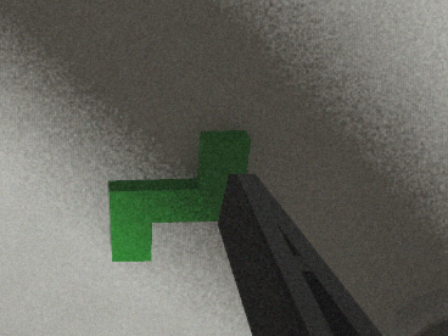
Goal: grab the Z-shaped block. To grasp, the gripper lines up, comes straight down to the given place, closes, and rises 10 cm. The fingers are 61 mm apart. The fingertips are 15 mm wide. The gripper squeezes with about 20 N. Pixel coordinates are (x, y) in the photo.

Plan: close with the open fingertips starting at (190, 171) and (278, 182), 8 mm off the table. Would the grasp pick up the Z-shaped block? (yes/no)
yes
